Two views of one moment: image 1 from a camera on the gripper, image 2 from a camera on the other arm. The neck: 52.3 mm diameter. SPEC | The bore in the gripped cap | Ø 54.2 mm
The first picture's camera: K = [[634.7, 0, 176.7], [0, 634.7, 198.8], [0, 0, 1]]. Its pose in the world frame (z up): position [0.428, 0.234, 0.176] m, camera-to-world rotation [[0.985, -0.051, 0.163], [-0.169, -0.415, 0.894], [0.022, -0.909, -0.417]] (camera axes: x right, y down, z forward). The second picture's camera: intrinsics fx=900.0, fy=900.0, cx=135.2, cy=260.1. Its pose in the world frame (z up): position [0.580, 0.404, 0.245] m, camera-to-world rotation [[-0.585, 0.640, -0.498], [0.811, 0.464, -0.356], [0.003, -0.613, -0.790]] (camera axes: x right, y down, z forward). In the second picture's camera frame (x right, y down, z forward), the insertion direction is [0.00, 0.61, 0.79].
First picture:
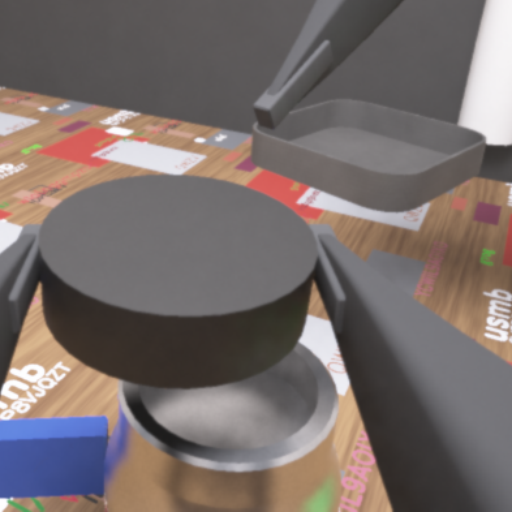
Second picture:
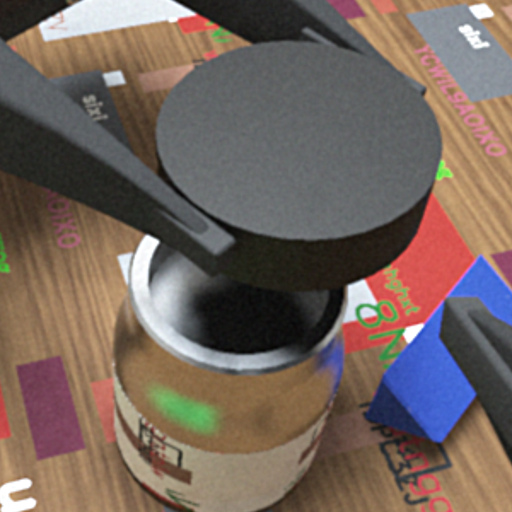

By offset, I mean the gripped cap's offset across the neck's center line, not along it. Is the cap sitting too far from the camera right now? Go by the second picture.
Yes
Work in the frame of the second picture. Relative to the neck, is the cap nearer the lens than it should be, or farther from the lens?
Farther
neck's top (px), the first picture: (227, 379)
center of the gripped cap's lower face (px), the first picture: (175, 296)
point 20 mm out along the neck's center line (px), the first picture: (232, 309)
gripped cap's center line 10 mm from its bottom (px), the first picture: (177, 259)
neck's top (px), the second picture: (237, 277)
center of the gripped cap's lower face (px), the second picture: (289, 186)
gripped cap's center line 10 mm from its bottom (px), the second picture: (293, 154)
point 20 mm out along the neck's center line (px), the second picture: (246, 222)
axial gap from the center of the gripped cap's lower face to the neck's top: 22.6 mm
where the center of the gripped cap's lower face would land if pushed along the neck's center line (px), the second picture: (276, 249)
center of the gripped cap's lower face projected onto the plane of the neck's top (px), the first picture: (173, 376)
